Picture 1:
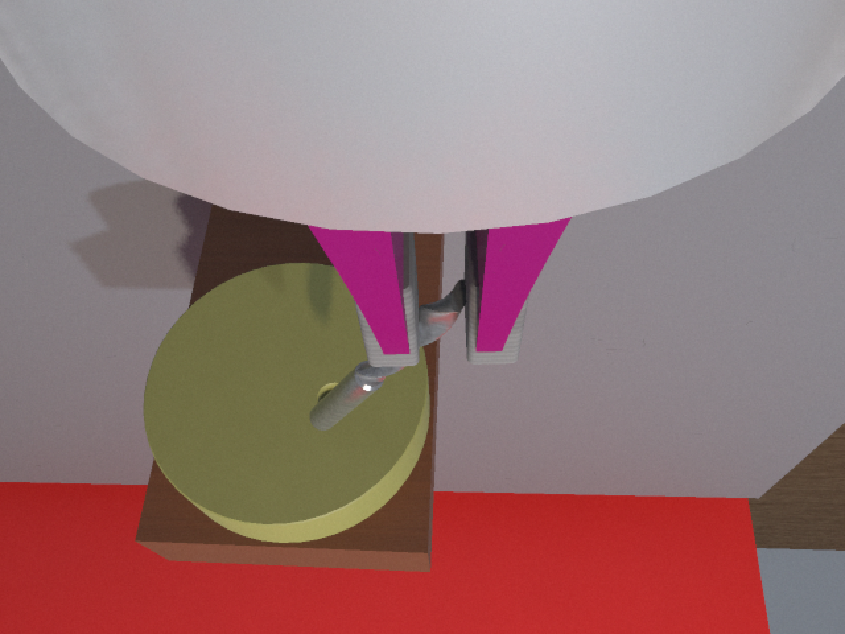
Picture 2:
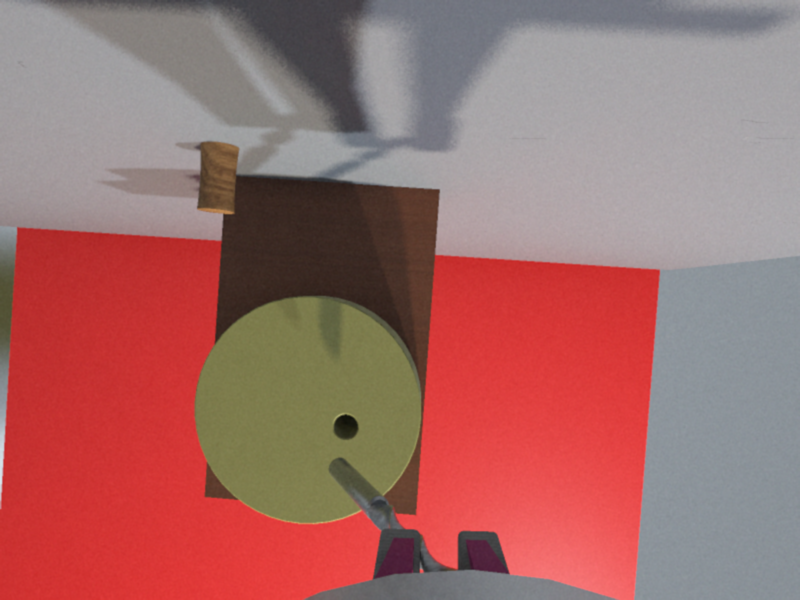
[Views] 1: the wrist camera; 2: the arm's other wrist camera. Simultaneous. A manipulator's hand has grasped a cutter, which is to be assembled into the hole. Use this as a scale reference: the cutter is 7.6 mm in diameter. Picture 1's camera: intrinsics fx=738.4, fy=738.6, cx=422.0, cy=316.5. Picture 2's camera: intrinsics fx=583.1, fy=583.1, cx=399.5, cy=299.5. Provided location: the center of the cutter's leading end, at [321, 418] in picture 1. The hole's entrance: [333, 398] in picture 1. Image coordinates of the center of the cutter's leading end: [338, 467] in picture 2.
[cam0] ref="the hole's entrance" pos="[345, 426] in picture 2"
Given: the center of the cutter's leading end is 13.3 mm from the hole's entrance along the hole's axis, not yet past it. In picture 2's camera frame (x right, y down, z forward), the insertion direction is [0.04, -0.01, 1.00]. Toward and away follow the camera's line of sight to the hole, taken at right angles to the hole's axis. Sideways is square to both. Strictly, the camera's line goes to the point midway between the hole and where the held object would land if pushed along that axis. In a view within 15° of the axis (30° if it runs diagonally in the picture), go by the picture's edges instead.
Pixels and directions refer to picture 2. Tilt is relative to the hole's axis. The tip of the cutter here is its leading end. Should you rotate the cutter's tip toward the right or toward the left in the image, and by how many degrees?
Toward the right, 25.7°
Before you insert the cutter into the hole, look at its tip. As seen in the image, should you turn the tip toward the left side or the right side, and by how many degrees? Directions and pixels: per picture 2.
The right side, 25.7 degrees
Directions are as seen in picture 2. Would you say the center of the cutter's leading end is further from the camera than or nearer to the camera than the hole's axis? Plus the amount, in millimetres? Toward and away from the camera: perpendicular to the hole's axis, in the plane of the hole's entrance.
further, 10.6 mm
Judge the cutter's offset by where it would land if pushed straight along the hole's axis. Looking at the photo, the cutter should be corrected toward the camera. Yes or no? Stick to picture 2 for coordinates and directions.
Yes
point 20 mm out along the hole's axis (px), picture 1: [323, 370]
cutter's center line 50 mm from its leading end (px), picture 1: [391, 356]
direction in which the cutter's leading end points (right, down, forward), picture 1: [-0.42, 0.39, 0.82]
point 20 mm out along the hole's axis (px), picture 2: [338, 440]
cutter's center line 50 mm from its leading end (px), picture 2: [395, 527]
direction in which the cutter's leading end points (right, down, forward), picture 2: [-0.42, -0.08, 0.90]
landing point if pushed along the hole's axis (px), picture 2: [343, 456]
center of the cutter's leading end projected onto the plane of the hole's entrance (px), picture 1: [328, 434]
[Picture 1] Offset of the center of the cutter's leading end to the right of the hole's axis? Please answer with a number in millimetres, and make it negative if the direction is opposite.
-5.2
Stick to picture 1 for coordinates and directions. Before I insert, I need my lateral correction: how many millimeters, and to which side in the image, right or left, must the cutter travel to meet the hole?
5.2 mm, right
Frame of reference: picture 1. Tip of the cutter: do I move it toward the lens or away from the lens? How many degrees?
Toward the lens, 14.7°
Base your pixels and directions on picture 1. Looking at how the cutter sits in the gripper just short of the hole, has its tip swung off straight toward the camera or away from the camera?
Its tip has swung 14.7° away from the camera.
